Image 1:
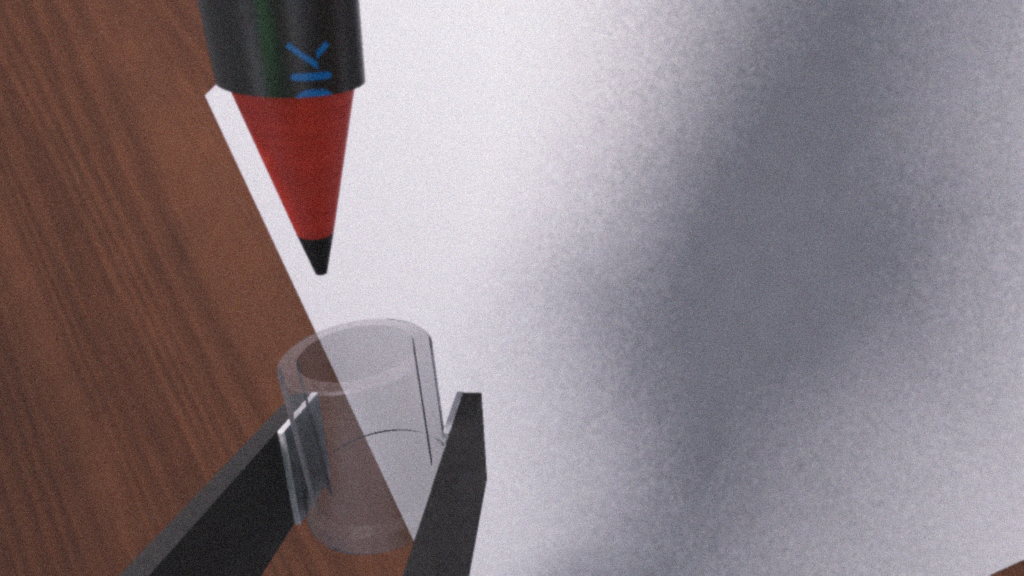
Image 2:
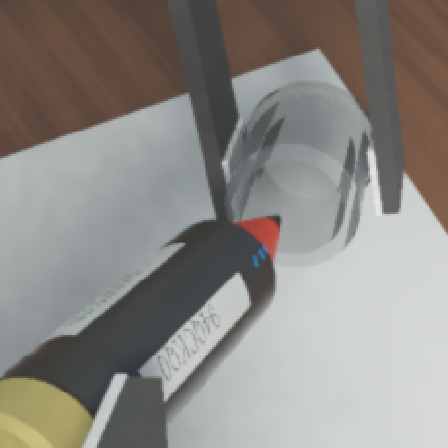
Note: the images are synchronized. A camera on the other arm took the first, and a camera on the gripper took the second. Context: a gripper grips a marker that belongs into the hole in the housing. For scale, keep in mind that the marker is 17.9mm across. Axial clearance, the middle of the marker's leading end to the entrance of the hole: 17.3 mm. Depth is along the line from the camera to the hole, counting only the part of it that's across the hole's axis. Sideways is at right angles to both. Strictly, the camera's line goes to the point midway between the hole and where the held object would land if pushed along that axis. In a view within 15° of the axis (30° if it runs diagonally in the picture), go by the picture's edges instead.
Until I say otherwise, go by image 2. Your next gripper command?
Swing the marker's back end 11° to the right and 6° away from the viewer, pivoting on its leading end. Shift the marker 2 mm to the right and 6 mm away from the viewer. Then slide it straight in.
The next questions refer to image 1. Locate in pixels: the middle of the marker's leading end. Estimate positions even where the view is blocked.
(321, 272)
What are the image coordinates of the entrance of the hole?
(356, 350)
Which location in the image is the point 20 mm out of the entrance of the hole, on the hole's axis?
(335, 243)
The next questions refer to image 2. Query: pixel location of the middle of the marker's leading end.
(277, 219)
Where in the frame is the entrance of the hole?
(292, 208)
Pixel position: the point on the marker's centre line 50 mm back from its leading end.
(165, 328)
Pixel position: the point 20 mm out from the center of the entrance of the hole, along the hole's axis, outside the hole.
(276, 257)
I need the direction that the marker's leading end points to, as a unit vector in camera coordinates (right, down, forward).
[0.32, -0.27, 0.91]
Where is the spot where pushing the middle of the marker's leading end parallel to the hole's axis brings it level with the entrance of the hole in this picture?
(290, 179)
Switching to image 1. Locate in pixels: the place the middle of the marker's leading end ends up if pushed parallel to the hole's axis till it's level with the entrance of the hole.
(341, 369)
